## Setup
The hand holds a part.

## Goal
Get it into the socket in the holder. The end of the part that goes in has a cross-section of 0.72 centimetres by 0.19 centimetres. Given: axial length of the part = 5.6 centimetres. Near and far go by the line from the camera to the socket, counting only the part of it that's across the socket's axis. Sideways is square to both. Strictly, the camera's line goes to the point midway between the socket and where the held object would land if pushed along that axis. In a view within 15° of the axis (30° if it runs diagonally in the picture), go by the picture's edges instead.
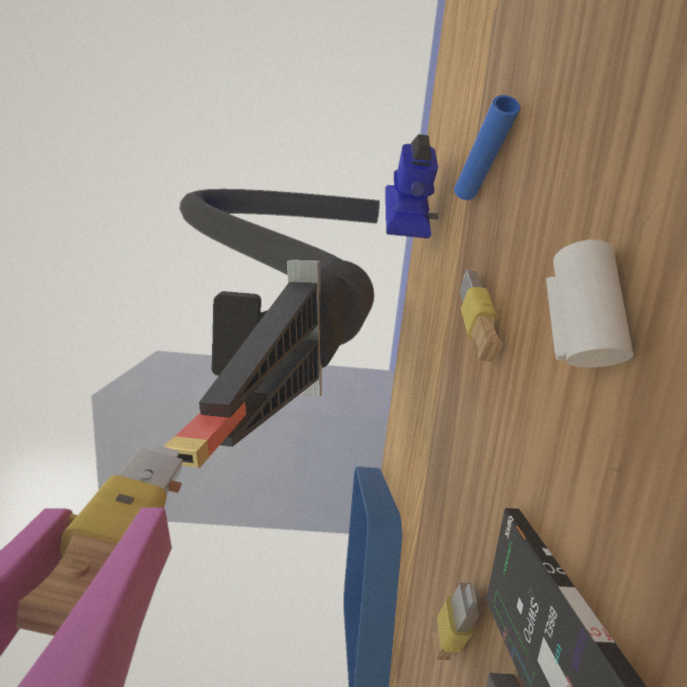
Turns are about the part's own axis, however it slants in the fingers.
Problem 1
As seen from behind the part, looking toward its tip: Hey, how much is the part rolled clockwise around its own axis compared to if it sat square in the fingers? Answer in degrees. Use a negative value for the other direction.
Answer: 19

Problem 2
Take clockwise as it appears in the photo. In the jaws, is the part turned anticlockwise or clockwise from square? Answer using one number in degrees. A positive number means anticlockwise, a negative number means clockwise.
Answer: -19

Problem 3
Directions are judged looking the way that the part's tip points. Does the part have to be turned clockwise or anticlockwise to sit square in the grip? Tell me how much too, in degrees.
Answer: 19° anticlockwise

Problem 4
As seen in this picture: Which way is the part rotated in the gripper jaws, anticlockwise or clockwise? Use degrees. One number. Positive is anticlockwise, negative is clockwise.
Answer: -19
